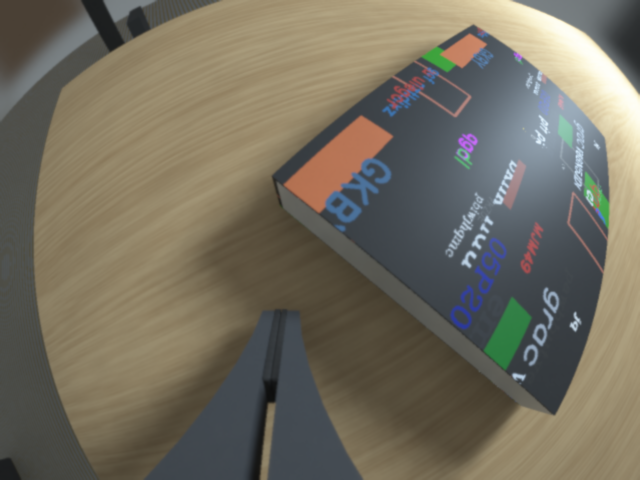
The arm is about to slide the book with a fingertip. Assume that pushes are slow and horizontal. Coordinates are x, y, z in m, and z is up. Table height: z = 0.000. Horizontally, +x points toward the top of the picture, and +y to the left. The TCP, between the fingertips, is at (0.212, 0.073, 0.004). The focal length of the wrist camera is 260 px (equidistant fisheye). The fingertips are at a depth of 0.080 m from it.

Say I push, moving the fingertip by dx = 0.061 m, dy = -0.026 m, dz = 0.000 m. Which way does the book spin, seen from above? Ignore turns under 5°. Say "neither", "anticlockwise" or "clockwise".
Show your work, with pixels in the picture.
The push goes from (282, 321) to (354, 159).
In the picture, it goes mostly up.
The center of mass is at (521, 149). Projected to the push's height, it's at (514, 156).
The push's line passes left of the center of mass.
Pushing up, left of the center of mass, turns it clockwise.
Answer: clockwise

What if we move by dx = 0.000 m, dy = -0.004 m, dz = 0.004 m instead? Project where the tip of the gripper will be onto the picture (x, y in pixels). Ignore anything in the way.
(293, 321)

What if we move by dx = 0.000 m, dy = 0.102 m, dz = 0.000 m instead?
(70, 295)

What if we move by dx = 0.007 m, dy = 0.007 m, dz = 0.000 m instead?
(261, 298)
